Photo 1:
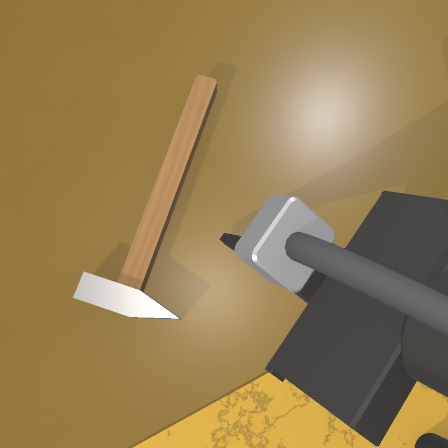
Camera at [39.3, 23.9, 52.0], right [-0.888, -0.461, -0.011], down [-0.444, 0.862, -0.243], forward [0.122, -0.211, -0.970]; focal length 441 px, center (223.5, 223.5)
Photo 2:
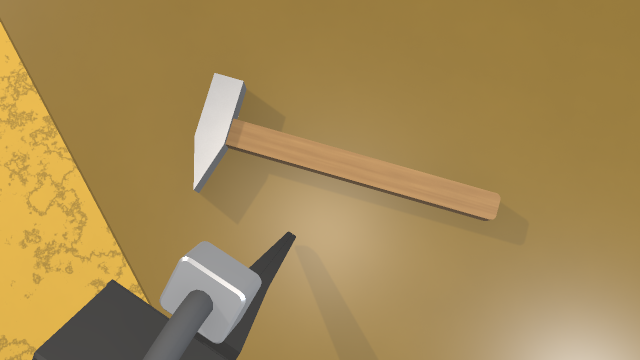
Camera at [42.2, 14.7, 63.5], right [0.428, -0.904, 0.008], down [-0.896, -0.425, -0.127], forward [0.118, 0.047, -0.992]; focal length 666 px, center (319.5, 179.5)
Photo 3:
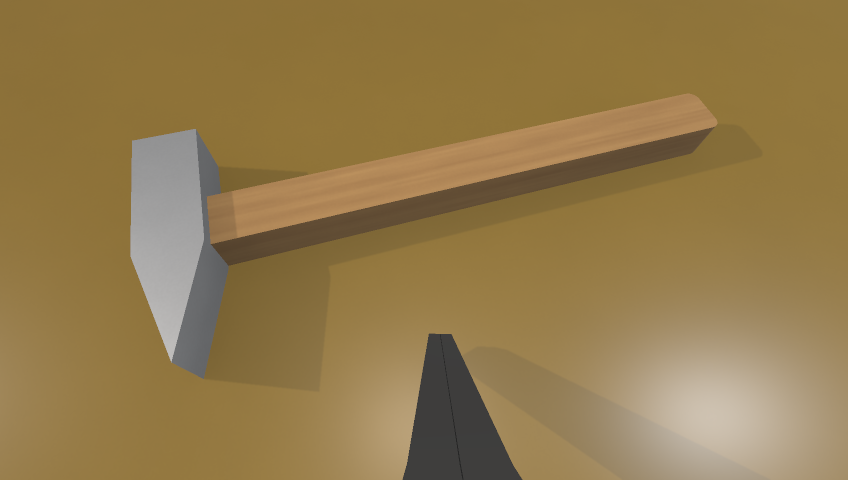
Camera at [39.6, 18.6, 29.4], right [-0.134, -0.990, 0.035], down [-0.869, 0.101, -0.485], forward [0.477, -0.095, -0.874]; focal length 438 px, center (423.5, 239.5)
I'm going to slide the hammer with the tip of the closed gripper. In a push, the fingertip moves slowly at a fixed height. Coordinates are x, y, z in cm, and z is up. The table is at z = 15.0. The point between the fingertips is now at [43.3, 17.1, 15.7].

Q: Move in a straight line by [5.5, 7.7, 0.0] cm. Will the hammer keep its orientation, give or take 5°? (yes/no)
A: yes
